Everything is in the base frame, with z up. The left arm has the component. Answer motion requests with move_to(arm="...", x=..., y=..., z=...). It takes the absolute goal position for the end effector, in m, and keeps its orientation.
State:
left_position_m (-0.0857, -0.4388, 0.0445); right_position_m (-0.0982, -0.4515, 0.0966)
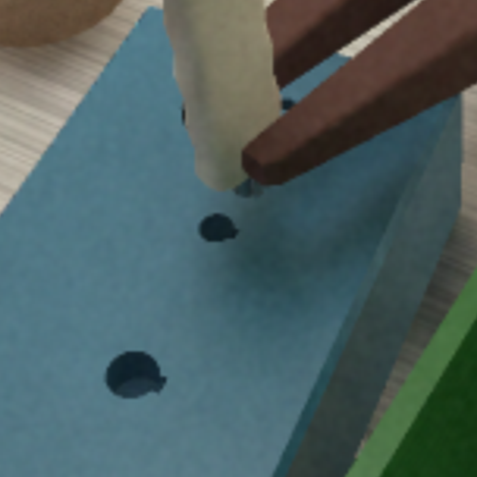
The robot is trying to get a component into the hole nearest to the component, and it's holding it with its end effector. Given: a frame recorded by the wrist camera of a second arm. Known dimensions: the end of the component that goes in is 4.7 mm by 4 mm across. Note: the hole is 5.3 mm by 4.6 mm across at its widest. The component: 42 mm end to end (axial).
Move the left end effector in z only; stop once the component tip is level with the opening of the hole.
move_to(arm="left", x=-0.0857, y=-0.4388, z=0.0363)
